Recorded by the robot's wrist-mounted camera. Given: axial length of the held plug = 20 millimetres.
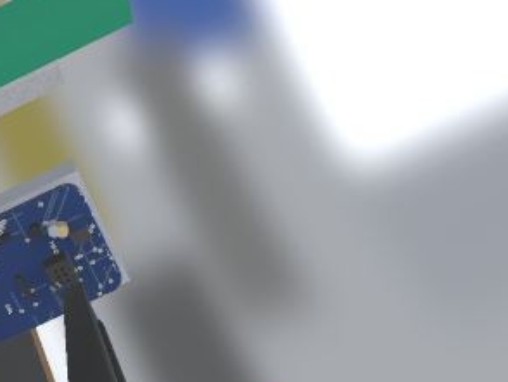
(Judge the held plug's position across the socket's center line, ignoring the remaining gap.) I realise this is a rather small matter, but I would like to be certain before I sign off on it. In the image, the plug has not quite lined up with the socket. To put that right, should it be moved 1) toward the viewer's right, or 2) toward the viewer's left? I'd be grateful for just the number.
1
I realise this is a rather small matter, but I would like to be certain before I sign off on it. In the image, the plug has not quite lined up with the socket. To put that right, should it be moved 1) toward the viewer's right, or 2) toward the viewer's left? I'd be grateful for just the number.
1
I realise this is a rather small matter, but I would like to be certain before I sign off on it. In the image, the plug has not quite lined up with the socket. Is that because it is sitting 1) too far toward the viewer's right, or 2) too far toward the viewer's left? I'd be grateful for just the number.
2
